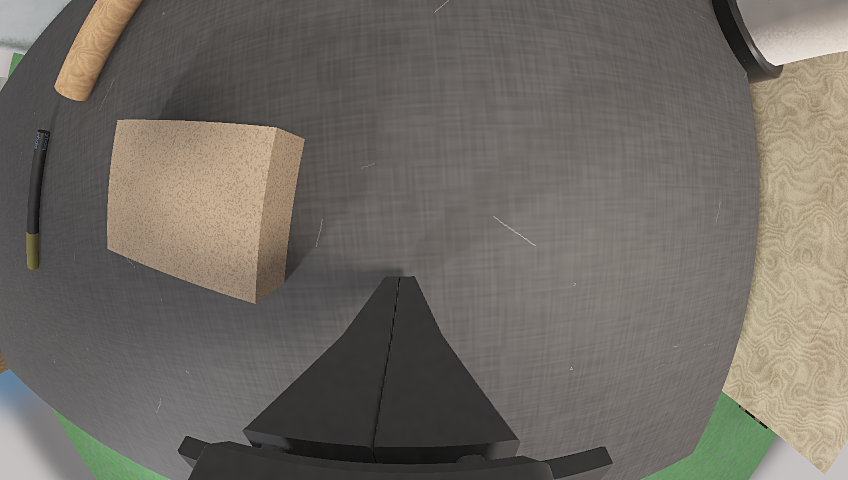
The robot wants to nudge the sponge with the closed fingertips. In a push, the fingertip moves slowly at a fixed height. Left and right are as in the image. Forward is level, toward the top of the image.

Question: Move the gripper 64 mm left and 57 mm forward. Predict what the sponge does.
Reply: It slides, and turns counterclockwise by about 15° (seen from above).

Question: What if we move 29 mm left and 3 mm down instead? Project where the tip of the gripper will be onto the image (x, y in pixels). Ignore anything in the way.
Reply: [337, 281]
